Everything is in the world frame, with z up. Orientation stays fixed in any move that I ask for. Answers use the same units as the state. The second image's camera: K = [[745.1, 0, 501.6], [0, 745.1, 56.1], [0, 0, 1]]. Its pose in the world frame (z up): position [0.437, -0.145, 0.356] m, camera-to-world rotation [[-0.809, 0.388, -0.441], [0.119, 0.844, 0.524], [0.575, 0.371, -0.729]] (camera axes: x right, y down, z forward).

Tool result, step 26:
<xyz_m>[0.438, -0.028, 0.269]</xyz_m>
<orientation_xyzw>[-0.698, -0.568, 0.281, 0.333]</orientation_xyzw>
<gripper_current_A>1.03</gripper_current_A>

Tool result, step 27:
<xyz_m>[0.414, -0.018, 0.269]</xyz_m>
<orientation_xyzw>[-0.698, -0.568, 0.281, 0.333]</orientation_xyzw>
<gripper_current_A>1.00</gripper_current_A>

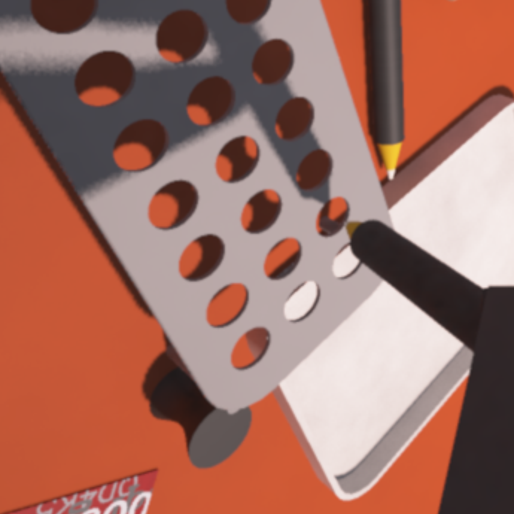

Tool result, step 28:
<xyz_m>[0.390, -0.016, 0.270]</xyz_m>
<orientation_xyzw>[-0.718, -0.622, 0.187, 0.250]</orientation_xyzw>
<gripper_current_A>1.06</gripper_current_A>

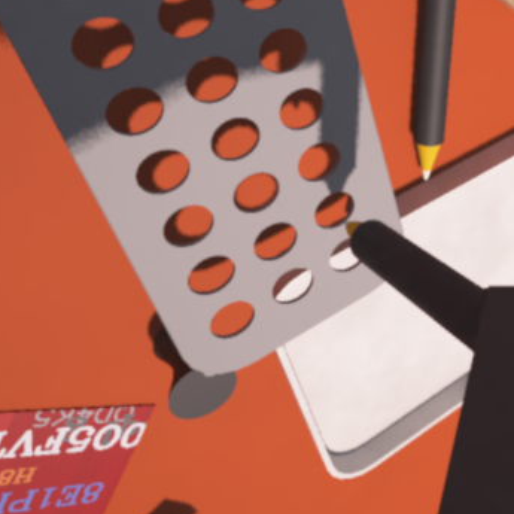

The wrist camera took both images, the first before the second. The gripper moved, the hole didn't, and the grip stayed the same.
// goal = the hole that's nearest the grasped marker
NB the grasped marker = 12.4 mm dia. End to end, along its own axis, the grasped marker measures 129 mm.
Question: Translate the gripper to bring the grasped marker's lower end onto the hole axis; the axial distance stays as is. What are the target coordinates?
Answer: [0.390, -0.015, 0.270]

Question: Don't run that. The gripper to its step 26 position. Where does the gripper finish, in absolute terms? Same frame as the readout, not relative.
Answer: [0.438, -0.028, 0.269]

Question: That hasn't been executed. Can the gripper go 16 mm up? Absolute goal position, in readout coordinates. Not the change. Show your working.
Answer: Now at [0.390, -0.016, 0.270]
Move by [0.000, 0.000, 0.016]
x: 0.390 + 0.000 = 0.390
y: -0.016 + 0.000 = -0.016
z: 0.270 + 0.016 = 0.286
Answer: [0.390, -0.016, 0.286]
